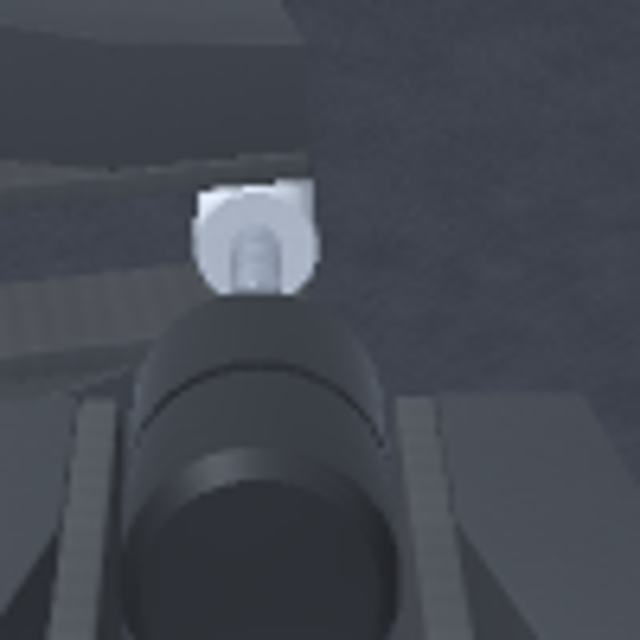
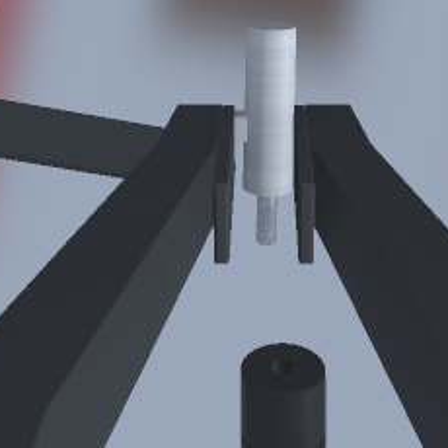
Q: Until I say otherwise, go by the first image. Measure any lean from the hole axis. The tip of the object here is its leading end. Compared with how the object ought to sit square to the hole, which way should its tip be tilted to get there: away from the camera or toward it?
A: Toward it
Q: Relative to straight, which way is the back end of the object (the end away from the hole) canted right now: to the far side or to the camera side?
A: Camera side
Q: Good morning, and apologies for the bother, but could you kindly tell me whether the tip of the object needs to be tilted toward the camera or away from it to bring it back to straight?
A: Toward
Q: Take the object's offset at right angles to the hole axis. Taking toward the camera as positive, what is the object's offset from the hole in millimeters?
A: -2.9 mm
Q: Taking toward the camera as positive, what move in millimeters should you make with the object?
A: 2.9 mm
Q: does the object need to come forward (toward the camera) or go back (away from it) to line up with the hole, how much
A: forward, 2.9 mm
